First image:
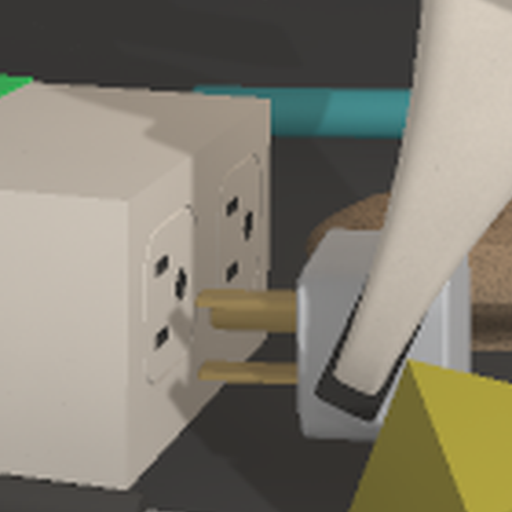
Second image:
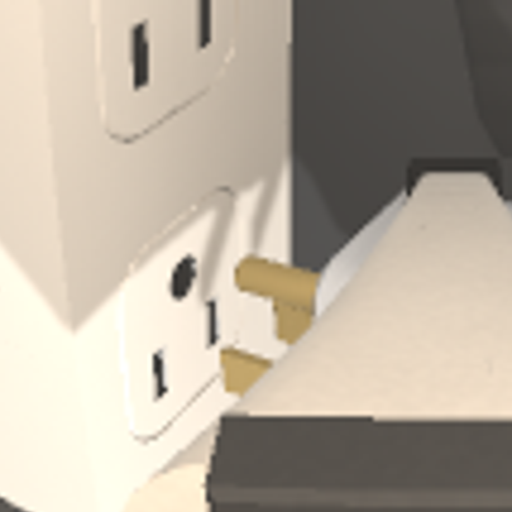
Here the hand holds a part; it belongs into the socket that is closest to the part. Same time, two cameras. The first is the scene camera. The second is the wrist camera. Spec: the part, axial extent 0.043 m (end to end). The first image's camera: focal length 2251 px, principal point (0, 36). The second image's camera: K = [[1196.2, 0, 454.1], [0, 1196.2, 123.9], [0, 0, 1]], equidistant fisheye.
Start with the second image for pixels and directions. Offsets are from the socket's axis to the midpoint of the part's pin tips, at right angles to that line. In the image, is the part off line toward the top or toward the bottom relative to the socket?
Toward the top
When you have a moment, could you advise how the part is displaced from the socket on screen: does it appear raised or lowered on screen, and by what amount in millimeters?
Raised, 3.3 mm
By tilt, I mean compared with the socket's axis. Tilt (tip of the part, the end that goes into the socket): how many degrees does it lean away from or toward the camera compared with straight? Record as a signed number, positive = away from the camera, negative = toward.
5°
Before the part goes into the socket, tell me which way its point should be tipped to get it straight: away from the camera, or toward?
Toward
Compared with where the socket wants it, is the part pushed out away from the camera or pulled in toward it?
Pushed out
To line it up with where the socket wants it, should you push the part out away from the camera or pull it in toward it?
Pull in
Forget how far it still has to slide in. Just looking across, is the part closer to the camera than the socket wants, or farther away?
farther away
